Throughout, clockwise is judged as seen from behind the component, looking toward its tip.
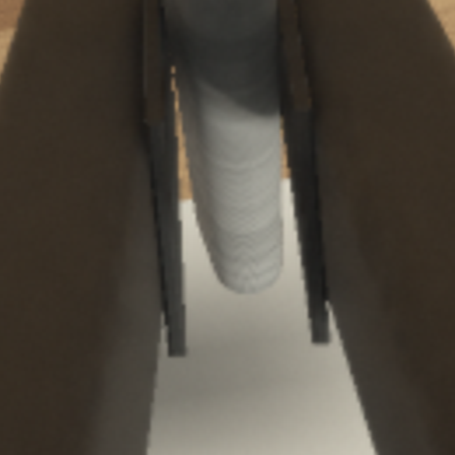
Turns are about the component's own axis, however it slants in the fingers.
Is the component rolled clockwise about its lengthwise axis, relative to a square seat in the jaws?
no
